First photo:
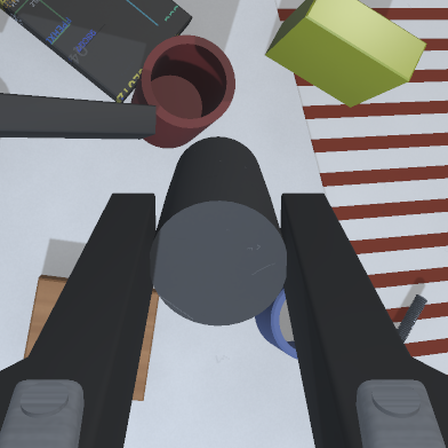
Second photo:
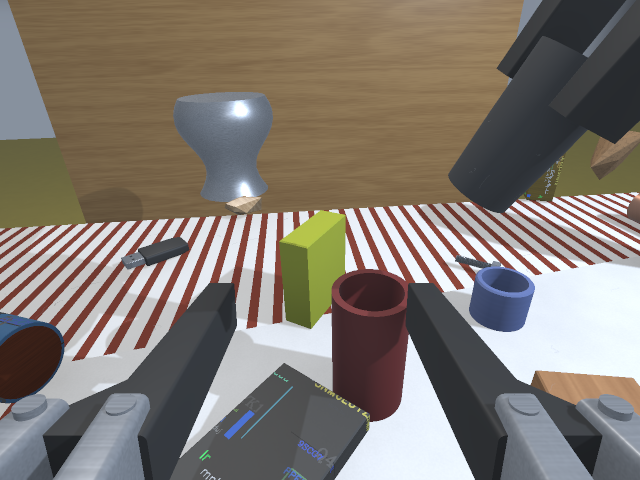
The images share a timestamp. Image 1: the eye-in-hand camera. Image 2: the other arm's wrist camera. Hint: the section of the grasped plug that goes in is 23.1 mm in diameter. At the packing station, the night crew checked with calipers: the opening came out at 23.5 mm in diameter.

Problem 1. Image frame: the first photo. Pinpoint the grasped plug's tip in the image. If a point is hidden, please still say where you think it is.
(217, 177)
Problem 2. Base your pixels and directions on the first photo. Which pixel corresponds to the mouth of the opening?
(189, 81)
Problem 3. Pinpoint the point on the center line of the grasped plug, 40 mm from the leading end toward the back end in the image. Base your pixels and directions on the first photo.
(218, 259)
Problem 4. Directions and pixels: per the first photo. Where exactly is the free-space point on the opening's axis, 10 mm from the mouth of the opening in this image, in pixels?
(194, 73)
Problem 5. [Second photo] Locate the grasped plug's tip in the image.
(476, 191)
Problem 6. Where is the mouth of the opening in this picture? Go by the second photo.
(371, 290)
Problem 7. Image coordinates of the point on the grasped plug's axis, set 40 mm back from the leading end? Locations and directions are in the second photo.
(578, 68)
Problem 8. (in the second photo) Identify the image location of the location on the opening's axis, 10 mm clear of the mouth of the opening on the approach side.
(372, 266)
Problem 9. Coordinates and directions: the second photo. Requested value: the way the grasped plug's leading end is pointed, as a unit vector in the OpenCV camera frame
[-0.41, 0.71, 0.57]
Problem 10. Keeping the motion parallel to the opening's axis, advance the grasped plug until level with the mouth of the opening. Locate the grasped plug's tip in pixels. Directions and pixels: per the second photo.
(459, 286)
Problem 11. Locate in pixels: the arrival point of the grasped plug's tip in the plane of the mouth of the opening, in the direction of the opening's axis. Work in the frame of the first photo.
(192, 186)
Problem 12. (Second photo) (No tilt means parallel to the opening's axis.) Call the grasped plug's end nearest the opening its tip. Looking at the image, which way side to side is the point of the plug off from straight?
Left
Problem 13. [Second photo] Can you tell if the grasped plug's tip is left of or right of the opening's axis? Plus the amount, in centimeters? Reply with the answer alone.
Right, 3.02 cm
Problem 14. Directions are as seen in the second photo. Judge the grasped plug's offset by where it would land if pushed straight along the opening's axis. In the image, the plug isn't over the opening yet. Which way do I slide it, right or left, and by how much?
Left, 30.2 mm
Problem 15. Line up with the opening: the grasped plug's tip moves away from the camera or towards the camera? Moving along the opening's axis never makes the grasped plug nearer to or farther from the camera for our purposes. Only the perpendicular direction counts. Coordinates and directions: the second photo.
Towards
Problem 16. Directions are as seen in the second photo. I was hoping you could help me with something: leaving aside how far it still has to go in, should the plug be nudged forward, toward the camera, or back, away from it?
forward
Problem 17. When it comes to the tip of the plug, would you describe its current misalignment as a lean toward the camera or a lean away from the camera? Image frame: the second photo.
Away
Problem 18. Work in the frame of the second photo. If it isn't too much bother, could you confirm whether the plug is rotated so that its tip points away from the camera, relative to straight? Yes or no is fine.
Yes
